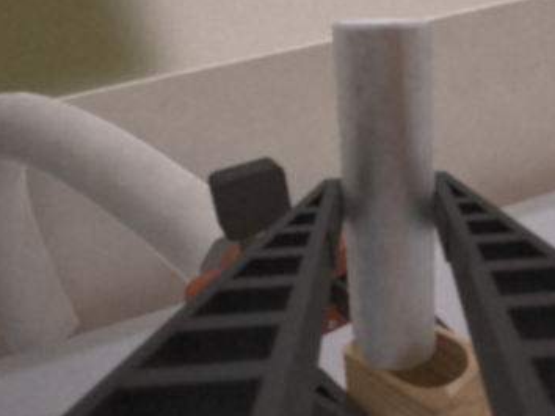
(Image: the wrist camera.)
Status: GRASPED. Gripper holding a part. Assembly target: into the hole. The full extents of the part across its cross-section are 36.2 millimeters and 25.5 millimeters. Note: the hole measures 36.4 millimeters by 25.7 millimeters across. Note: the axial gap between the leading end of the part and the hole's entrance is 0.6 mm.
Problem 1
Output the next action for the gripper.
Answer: Roll the part 27.6° counterclockwise, as seen from its tail end. Move the part 8 mm right and 8 mm towards the camera. Then push it straight in.
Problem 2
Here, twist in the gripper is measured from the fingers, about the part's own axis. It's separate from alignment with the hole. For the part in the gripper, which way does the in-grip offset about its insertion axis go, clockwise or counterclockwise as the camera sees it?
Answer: counterclockwise
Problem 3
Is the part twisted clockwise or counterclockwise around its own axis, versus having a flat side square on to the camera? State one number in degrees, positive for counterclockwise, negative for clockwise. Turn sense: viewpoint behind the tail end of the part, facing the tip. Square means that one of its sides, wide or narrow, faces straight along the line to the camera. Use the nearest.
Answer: 17.0
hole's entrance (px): [416, 351]
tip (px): [392, 335]
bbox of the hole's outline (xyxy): [365, 321, 468, 388]
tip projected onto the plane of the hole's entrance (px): [392, 337]
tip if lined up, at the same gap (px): [415, 350]
